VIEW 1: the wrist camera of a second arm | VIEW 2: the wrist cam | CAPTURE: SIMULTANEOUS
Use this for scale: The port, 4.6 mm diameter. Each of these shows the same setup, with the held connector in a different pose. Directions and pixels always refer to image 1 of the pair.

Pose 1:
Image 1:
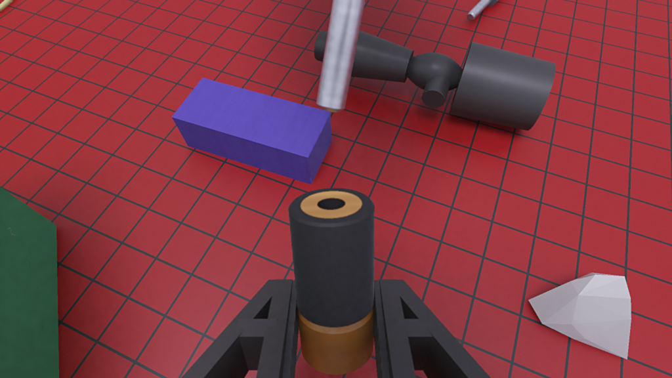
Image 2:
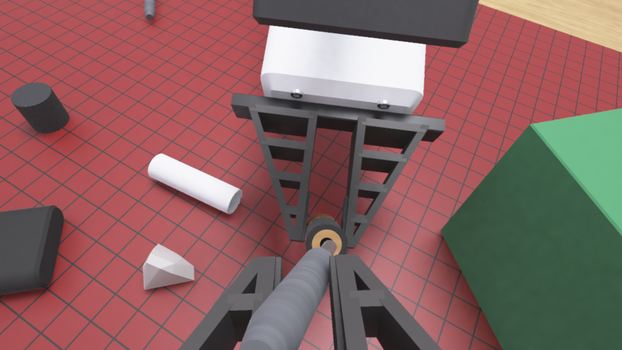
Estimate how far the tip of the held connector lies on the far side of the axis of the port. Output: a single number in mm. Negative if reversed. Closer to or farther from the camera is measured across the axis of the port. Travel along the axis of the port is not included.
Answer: -2.4
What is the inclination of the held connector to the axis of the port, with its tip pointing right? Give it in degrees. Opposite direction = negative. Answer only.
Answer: -12
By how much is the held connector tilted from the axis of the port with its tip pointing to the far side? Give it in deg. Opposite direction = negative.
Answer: -3

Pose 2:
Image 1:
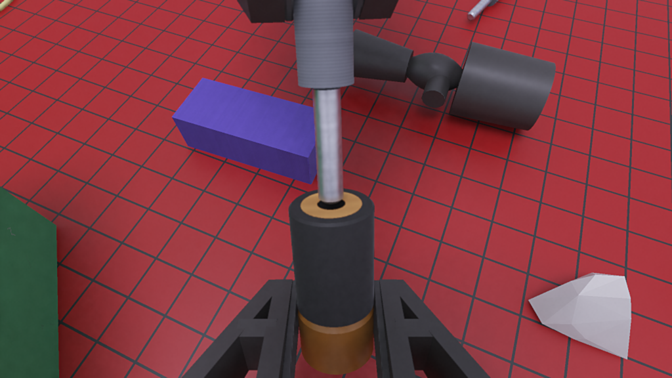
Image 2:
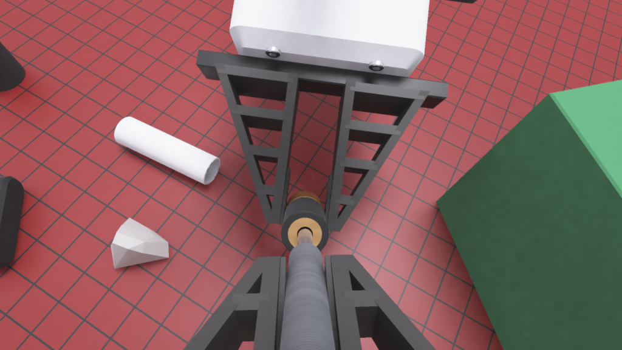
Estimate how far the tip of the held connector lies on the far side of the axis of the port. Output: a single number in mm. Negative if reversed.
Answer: 0.0
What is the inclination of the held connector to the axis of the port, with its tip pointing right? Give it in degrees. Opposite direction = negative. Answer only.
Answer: 0
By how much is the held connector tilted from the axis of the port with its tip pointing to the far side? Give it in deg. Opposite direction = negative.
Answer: 0
